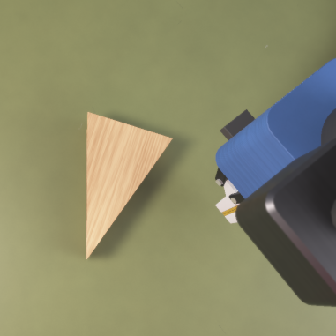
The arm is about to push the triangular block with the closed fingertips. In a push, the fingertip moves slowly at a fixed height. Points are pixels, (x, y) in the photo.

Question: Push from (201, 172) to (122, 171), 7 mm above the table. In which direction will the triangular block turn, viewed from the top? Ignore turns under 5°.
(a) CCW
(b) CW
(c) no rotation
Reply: a
